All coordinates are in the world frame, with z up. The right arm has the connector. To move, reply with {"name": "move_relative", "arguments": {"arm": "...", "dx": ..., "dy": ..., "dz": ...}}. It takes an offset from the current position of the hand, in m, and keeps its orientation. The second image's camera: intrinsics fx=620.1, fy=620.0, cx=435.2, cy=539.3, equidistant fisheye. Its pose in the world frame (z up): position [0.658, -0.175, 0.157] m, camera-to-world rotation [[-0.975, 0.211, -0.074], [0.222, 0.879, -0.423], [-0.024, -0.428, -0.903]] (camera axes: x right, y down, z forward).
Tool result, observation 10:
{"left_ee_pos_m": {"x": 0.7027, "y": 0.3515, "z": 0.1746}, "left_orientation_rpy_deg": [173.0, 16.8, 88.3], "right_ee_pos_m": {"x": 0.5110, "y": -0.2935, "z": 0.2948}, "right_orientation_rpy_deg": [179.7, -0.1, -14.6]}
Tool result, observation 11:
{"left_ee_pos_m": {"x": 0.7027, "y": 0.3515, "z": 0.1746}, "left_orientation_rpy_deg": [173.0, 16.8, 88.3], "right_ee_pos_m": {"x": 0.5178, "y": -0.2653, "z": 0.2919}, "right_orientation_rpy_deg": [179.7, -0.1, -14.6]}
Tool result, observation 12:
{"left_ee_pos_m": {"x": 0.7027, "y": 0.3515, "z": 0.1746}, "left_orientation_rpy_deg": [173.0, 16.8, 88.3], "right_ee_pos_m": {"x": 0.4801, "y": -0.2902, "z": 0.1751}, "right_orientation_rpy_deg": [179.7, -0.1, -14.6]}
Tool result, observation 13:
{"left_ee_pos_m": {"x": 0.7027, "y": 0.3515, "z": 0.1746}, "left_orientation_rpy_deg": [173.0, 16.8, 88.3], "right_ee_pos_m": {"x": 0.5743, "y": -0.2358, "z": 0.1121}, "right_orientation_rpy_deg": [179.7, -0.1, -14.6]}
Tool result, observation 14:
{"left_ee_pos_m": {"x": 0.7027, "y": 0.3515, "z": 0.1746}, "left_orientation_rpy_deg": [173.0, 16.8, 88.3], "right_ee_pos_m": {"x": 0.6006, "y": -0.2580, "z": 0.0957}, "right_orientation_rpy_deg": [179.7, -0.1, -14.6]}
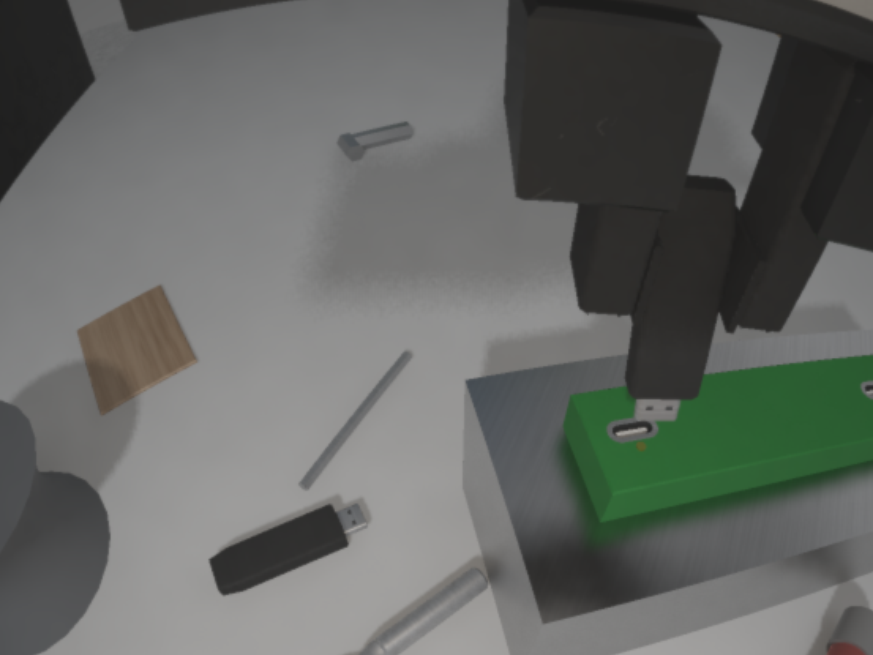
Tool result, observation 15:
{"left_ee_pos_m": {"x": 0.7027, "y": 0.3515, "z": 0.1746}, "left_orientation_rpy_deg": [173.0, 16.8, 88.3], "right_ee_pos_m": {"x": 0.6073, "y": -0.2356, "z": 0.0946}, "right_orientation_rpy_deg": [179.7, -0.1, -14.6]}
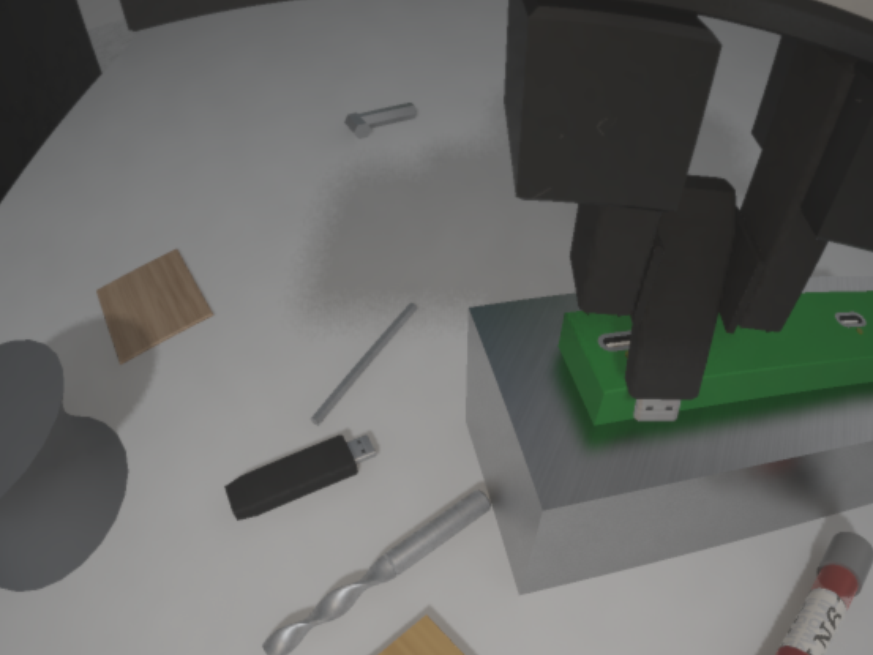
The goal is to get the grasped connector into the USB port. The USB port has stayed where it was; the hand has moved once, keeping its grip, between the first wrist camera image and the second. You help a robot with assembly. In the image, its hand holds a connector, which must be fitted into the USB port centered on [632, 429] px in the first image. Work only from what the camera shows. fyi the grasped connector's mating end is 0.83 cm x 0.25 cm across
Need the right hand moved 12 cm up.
{"name": "move_relative", "arguments": {"arm": "right", "dx": 0.0000, "dy": 0.0000, "dz": 0.1200}}
